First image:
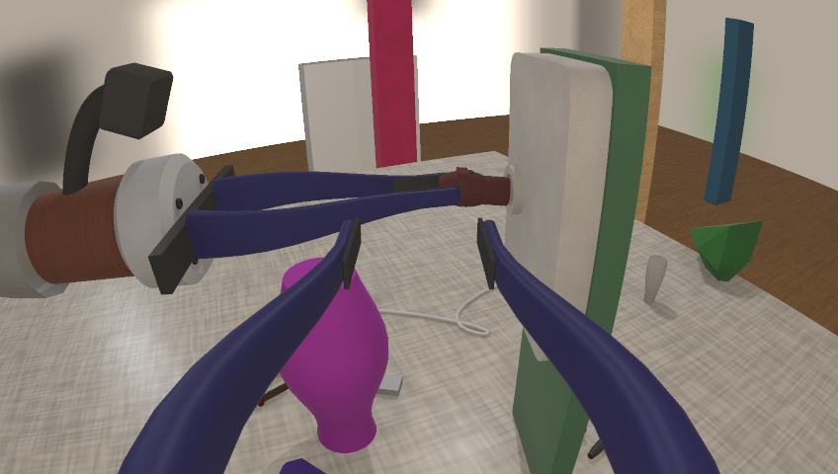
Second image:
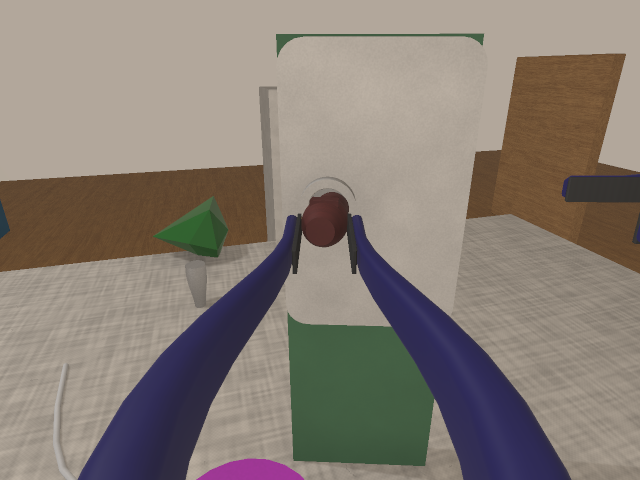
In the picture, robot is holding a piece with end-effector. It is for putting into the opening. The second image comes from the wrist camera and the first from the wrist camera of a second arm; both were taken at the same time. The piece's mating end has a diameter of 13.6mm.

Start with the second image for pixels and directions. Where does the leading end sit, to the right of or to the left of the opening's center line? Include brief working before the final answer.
Leading end at [332, 207], opening at [327, 206]
Gap along the axis ≈ 1.0 mm
Pushed straight in, it lands at [332, 206]
Its miss has a component of 5.2 px to the right
Scale that way ≈ 2.41 px/mm
Offset = 5.2 / 2.41 = 2.2 mm
So: Right
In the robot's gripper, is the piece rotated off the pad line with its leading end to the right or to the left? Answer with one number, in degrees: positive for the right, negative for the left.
9
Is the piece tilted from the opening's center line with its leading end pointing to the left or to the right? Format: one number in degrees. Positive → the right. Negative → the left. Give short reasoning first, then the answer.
Leading end at [332, 207]
30 mm back along its center line: [321, 229]
If it were straight, that would be at [330, 236]
The difference has a component of 9.7 px to the left
At about 2.93 px/mm, that's 9.7 / 2.93 = 3.3 mm
Its back end leans asin(3.3 / 30) = 6° that way, so its leading end points to the right
So: 6
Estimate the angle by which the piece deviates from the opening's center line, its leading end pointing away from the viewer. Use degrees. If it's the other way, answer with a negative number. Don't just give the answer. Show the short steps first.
Leading end at [332, 207]
30 mm back along its center line: [321, 229]
If it were straight, that would be at [330, 236]
The difference has a component of 5.8 px toward the viewer
At about 2.71 px/mm, that's 5.8 / 2.71 = 2.1 mm
Its back end leans asin(2.1 / 30) = 4° that way, so its leading end points away from the viewer
So: 4
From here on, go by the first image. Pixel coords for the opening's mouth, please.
[508, 190]
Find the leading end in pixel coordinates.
[507, 191]
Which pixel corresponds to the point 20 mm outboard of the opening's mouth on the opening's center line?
[467, 191]
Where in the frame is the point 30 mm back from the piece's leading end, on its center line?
[444, 187]
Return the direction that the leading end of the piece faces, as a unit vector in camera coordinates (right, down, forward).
[1.00, 0.06, -0.01]
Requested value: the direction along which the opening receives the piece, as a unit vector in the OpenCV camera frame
[1.00, -0.06, 0.05]
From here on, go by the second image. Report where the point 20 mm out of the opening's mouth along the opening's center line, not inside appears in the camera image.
[325, 224]
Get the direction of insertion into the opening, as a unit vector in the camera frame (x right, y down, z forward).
[0.04, -0.38, 0.93]
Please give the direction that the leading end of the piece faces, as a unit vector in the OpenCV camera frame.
[0.15, -0.30, 0.94]
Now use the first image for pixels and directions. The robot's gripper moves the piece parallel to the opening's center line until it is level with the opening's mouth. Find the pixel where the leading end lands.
[510, 191]
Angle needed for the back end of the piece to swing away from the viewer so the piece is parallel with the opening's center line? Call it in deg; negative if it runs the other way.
-4
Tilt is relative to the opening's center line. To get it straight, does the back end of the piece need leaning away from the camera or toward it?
Toward the camera
